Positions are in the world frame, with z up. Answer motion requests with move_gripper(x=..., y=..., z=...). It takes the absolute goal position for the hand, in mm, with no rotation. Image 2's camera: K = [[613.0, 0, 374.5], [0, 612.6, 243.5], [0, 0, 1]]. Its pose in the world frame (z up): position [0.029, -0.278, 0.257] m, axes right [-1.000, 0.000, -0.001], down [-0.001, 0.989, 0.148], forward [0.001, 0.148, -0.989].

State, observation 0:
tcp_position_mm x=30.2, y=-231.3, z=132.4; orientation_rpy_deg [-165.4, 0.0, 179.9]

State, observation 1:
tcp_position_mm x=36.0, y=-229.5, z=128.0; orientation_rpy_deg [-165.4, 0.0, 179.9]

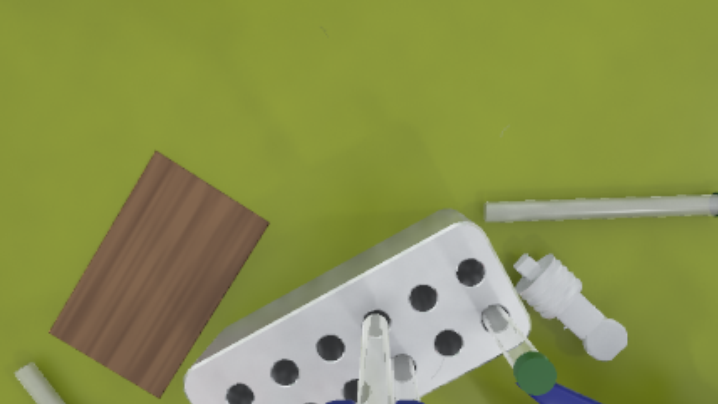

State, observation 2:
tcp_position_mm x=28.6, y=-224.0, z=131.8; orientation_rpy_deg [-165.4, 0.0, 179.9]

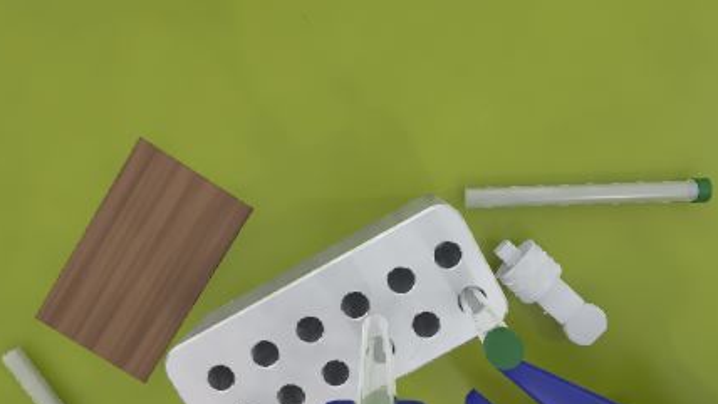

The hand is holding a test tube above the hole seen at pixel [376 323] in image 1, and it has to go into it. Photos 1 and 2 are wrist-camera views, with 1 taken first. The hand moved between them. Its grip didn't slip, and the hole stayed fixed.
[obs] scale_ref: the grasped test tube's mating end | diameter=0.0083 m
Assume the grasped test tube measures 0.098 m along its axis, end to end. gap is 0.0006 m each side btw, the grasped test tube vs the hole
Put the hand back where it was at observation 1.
move_gripper(x=36.0, y=-229.5, z=128.0)

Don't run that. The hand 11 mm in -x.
move_gripper(x=17.6, y=-224.0, z=131.8)
